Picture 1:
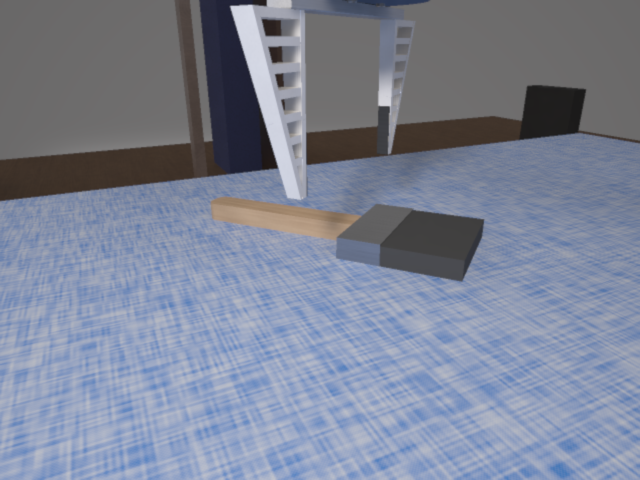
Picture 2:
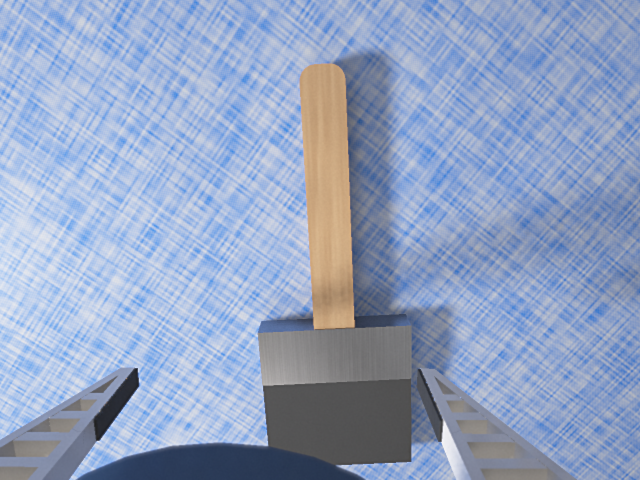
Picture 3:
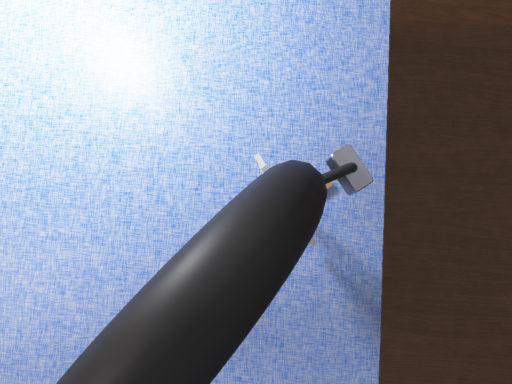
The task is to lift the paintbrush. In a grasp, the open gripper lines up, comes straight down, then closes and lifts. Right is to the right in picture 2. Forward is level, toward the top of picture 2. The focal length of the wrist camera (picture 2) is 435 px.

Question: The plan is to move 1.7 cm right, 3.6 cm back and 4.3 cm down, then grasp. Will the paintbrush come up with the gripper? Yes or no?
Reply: Yes
